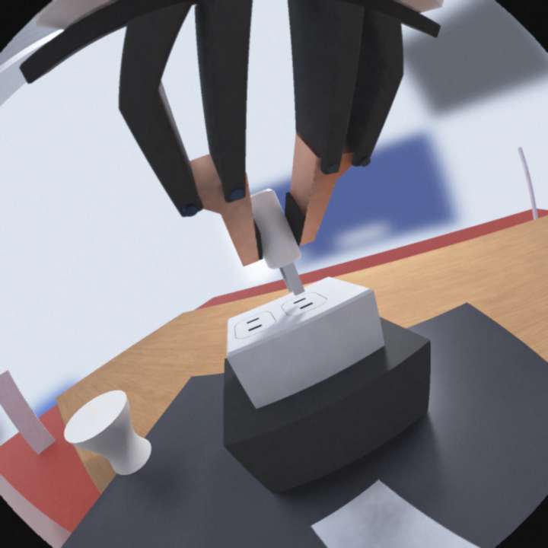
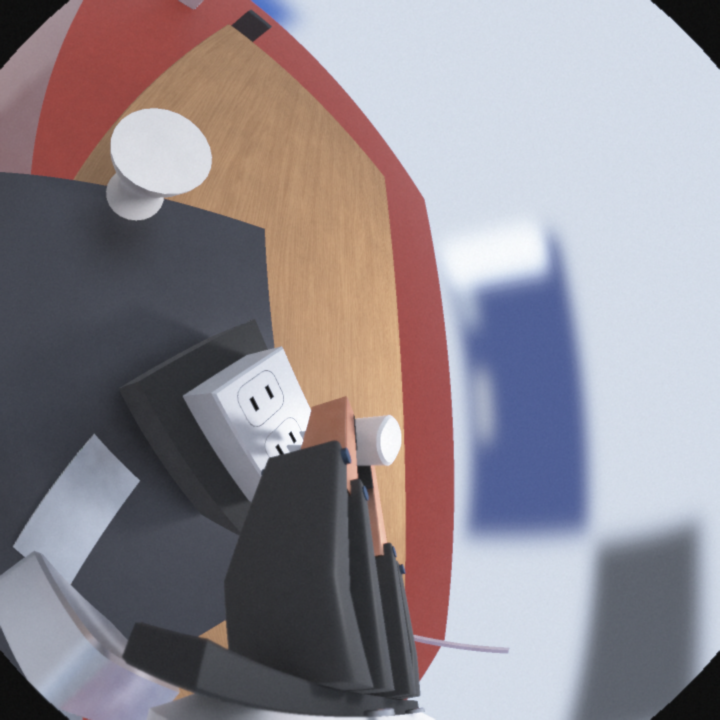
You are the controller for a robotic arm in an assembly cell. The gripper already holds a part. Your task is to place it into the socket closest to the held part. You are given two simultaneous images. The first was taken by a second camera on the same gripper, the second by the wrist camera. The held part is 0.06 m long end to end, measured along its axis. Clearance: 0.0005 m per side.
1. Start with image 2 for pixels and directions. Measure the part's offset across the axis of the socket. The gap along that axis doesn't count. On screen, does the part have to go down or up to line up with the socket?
Down

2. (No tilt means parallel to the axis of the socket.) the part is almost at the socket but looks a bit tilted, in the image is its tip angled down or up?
its tip is angled down.

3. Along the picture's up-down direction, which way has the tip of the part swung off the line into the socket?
Downward
